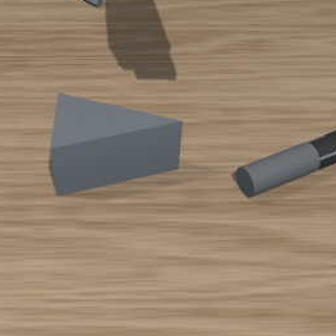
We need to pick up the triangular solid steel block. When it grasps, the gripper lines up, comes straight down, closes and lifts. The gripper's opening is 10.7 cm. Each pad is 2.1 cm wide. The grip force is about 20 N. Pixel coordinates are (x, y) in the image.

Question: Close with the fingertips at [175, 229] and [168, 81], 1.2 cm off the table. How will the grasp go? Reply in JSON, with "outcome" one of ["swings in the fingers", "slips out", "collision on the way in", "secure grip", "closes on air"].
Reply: {"outcome": "secure grip"}
